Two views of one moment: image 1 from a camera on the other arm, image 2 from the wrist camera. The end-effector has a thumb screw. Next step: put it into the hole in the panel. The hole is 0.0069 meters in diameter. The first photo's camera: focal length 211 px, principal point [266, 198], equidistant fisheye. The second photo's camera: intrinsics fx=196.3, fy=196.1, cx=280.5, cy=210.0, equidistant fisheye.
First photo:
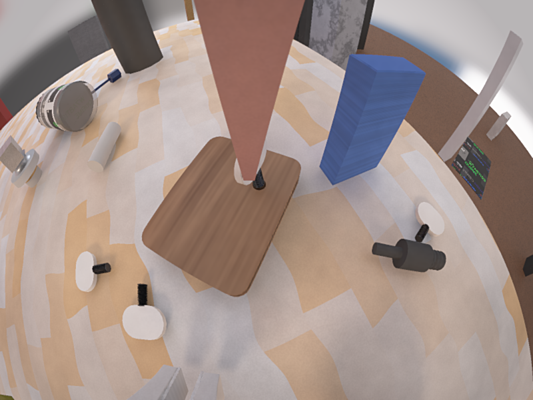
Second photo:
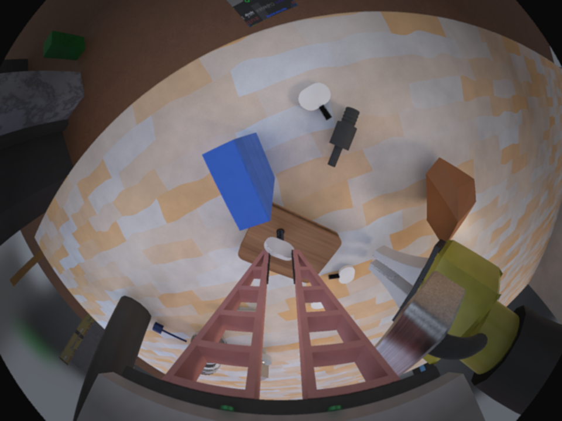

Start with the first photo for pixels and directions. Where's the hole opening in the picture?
[259, 184]
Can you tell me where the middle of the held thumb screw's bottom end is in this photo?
[258, 183]
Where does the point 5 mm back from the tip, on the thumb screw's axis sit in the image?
[257, 178]
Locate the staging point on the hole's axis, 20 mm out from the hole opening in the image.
[257, 159]
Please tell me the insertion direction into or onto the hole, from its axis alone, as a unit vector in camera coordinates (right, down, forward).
[0.00, 0.51, 0.86]
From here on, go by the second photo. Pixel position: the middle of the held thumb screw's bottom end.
[280, 232]
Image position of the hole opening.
[280, 231]
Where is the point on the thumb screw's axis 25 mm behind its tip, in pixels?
[280, 252]
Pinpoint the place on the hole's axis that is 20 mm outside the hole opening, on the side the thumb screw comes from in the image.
[280, 245]
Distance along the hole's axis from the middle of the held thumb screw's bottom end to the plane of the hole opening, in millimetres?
0.4 mm
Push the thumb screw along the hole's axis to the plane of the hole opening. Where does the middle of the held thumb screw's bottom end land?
[280, 232]
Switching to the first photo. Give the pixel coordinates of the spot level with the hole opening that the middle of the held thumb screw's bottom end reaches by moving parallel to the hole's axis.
[258, 184]
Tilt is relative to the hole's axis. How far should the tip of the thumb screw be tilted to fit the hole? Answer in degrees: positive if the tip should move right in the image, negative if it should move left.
-7.2°
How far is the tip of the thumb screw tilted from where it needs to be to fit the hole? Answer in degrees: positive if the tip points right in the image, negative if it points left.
+7.2°
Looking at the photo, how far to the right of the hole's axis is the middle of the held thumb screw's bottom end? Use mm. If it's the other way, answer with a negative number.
-0.1
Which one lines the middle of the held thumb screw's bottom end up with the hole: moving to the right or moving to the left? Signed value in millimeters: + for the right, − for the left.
0.1
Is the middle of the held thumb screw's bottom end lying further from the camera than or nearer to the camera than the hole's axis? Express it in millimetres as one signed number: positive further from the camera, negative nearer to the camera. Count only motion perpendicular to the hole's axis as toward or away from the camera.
0.2
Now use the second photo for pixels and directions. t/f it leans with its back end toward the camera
false
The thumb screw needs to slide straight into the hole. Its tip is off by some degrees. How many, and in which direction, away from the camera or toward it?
7.2 degrees, toward the camera.
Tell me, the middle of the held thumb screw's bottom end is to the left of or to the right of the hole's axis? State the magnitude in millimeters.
left, 0.2 mm
